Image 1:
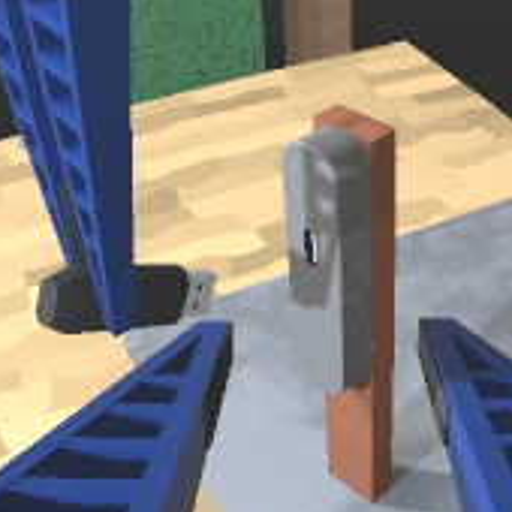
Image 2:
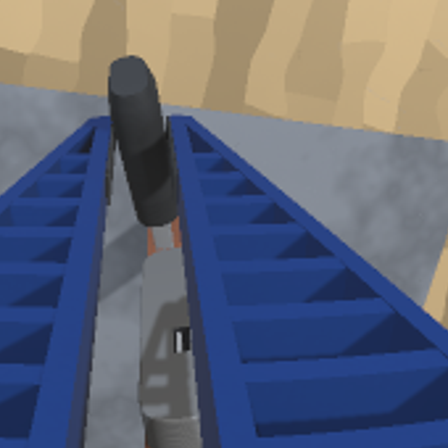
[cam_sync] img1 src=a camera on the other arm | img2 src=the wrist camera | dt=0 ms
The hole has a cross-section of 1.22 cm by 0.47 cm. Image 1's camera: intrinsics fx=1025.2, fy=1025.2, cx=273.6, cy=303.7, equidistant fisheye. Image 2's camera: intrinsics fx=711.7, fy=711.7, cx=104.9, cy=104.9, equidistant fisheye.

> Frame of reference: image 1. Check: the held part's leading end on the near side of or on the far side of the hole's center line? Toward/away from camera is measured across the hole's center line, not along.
Near side

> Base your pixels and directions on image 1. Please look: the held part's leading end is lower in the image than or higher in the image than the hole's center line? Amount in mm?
Higher, 4.1 mm

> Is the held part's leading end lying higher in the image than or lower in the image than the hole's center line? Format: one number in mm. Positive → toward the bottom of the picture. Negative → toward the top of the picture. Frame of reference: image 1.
-4.1

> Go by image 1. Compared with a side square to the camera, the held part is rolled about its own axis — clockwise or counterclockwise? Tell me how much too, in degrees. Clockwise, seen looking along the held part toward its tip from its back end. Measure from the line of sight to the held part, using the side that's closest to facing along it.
Hard to tell from this view: probably between 41 degrees clockwise and 9 degrees clockwise. A closer look or another angle would help.

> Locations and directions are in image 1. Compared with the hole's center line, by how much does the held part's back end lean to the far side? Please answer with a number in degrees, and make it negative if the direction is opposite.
-19

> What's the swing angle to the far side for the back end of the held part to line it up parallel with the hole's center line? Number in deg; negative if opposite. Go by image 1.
19
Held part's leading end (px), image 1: (207, 292)
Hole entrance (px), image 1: (310, 248)
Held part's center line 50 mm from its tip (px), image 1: (55, 301)
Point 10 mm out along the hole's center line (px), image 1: (285, 262)
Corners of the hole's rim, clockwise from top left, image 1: (303, 227), (315, 234), (316, 268), (305, 261)
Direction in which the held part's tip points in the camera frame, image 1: [0.68, -0.05, 0.73]
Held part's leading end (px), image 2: (162, 229)
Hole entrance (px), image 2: (181, 339)
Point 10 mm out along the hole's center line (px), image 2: (177, 310)
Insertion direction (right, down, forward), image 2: [0.18, 0.95, 0.27]
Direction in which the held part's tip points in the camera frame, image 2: [0.19, 0.71, 0.67]
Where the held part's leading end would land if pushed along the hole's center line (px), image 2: (182, 350)
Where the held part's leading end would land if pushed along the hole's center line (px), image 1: (309, 232)

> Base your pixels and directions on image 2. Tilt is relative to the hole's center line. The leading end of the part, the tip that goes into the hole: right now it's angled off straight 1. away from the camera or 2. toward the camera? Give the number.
1
